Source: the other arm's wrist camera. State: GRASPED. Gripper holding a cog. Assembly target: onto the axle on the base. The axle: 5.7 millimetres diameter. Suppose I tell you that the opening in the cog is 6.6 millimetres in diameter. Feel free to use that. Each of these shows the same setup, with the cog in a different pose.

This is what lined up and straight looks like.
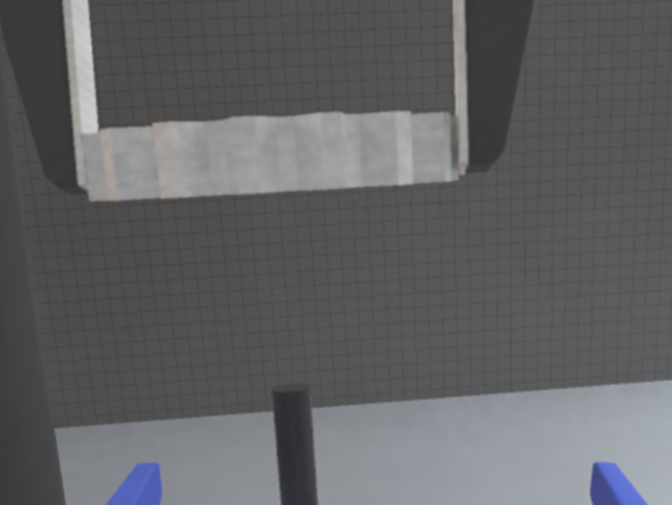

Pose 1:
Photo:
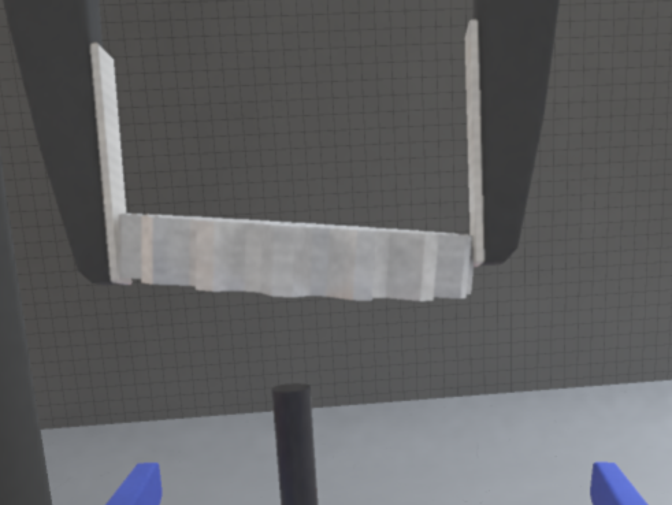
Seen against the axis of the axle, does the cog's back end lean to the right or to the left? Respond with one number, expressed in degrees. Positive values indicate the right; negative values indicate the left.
7
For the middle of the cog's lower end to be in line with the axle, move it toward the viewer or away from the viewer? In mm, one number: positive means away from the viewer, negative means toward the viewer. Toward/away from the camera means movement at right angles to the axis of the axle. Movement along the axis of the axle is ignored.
-2
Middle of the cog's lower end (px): (296, 282)
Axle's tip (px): (290, 387)
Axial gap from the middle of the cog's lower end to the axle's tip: 15 mm

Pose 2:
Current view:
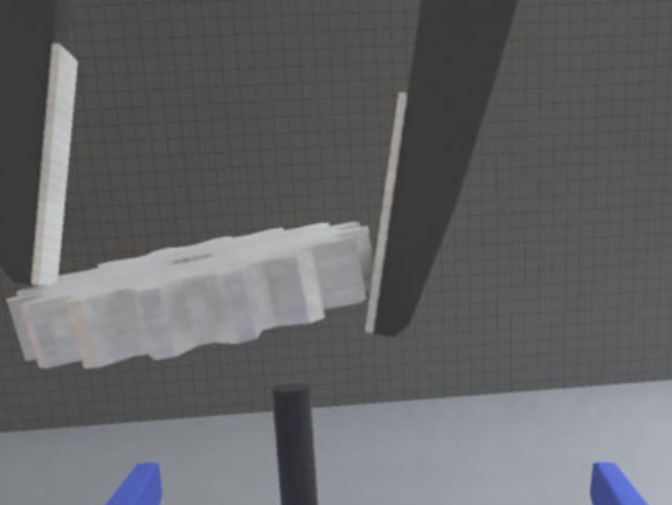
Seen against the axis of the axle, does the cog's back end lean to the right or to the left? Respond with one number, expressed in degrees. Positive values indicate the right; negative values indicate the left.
-7
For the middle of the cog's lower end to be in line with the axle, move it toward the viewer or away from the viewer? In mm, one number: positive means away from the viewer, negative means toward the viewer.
0
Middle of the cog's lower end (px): (204, 316)
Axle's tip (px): (290, 387)
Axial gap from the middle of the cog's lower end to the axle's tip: 11 mm

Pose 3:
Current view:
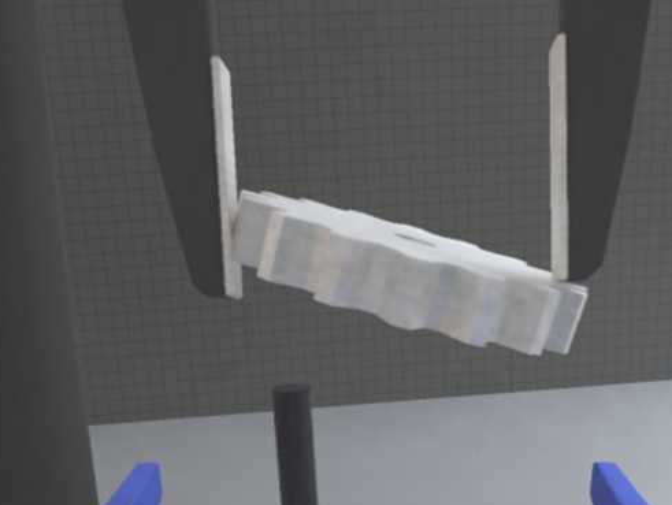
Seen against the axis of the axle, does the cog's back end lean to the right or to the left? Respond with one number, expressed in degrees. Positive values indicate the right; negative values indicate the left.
18
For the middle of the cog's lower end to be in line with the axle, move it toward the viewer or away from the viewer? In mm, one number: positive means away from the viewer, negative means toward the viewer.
0
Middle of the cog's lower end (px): (399, 296)
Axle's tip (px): (290, 387)
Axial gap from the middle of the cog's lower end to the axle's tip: 12 mm
